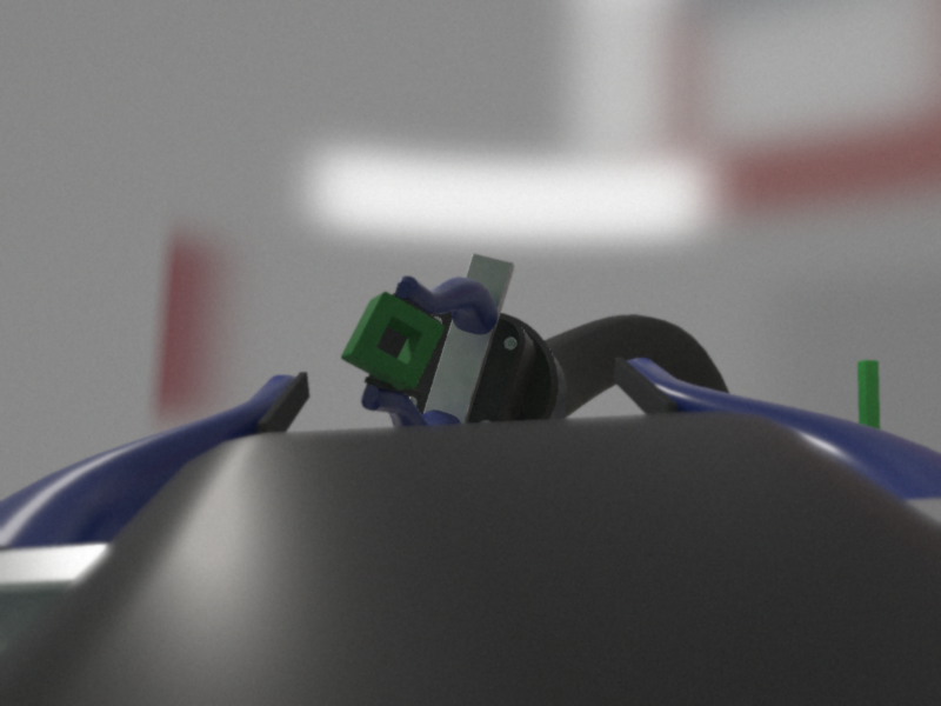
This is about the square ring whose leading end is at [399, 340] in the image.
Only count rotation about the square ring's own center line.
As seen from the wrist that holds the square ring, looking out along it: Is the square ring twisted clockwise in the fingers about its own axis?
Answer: no
